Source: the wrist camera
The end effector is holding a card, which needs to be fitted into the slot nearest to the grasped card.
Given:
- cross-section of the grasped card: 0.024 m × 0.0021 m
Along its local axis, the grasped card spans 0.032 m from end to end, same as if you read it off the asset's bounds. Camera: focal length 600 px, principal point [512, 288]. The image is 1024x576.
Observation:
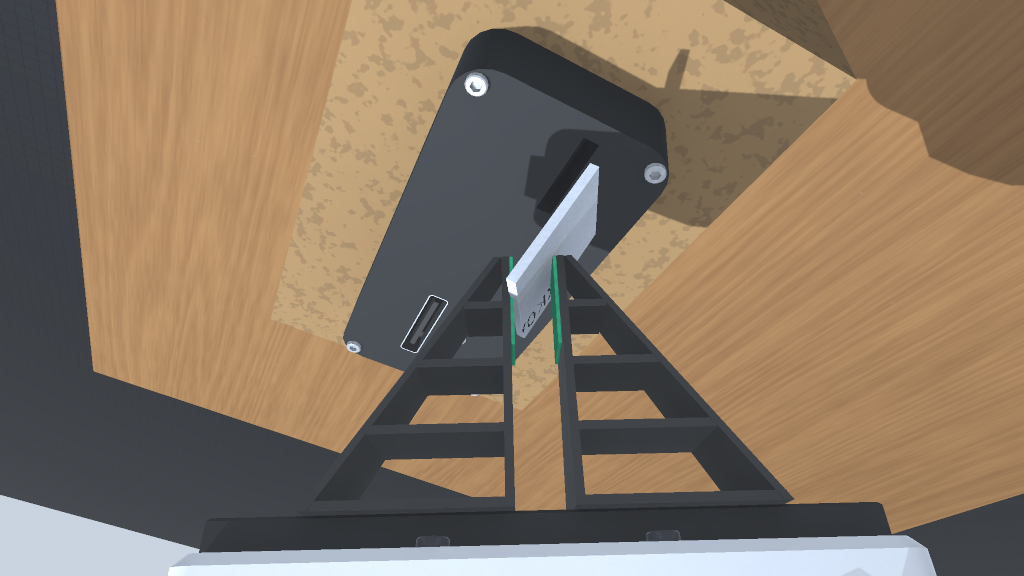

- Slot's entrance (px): [565, 178]
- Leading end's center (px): [593, 200]
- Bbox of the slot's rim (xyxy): [536, 137, 599, 214]
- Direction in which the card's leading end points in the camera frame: [0.54, -0.75, 0.37]
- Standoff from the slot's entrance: 24.2 mm
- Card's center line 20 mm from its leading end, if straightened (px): [589, 264]

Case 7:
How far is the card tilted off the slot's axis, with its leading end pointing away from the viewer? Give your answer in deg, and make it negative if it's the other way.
-15

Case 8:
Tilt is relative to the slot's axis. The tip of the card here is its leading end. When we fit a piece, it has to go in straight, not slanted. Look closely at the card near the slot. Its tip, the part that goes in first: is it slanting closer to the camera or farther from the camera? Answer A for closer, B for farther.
A

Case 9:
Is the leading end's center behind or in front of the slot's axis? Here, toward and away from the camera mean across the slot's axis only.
In front

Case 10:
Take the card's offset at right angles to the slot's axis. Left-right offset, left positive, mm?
-7.1 mm

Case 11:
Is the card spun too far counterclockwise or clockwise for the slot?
Counterclockwise

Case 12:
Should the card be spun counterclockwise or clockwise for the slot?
Clockwise

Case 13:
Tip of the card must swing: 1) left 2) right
1

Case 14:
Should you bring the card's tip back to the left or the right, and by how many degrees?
The left, 26°
